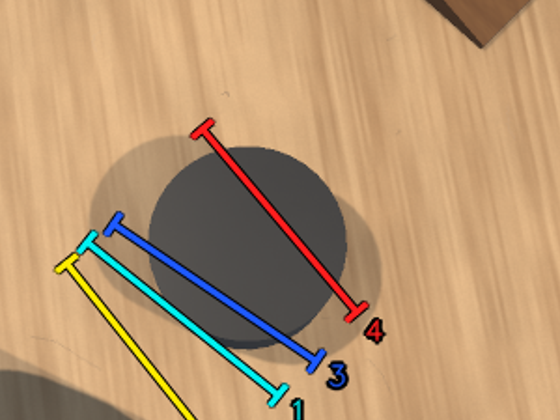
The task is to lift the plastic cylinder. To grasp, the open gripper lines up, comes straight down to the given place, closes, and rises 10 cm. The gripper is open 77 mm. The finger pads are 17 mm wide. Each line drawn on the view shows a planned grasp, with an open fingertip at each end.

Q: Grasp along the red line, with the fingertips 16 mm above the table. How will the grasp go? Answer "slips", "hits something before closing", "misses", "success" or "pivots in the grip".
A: success
